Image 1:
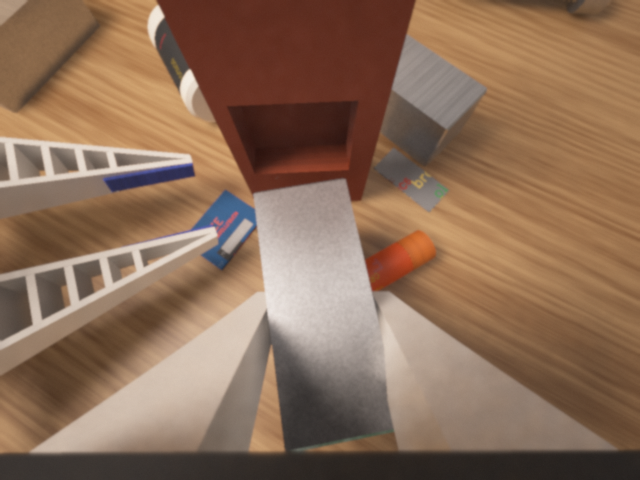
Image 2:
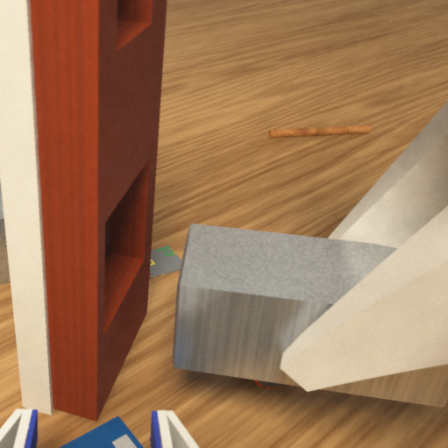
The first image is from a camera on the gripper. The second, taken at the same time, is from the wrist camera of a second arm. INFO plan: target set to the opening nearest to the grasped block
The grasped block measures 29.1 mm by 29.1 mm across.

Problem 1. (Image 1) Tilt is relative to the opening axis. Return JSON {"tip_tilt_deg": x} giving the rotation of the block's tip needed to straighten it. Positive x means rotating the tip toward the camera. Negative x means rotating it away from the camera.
{"tip_tilt_deg": 1.8}
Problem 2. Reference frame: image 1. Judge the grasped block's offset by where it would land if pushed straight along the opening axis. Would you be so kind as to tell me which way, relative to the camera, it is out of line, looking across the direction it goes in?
Away from the camera
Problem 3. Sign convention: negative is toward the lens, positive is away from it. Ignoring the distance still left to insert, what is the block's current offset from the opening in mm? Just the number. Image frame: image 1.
13.1
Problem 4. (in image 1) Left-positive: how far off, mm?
-0.8 mm
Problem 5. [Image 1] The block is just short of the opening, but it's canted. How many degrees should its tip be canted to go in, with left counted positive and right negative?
-7.2°
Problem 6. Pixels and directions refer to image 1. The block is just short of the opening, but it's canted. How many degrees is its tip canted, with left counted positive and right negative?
+7.2°
